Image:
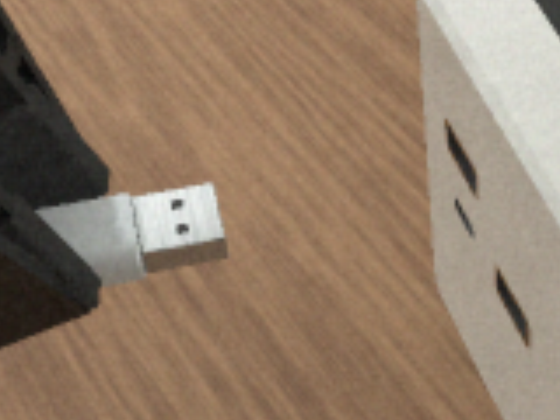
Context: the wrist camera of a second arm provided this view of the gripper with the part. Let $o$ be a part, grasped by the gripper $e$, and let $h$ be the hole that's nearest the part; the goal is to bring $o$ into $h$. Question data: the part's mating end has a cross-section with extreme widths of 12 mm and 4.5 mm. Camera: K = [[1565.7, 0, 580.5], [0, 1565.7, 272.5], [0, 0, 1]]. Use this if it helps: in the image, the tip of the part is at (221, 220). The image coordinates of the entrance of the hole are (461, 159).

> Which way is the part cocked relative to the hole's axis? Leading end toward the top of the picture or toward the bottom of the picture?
Down
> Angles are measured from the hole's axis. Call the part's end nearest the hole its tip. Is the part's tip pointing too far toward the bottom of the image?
Yes
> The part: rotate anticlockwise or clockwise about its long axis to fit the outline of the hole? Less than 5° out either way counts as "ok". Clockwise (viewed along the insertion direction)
ok
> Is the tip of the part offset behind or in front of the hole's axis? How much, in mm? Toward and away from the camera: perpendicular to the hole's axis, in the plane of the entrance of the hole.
Can't tell exactly from this view: somewhere between 10 mm in front and 0 mm. A closer look or another angle would help.
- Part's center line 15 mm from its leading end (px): (117, 239)
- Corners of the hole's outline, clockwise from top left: (446, 122), (475, 172), (476, 196), (448, 146)
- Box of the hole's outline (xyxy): [446, 122, 476, 196]
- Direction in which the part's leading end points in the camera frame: [0.95, -0.20, 0.23]
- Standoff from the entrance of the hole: 39 mm
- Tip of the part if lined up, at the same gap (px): (220, 226)
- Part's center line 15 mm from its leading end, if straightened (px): (119, 248)
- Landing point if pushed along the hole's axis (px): (466, 152)
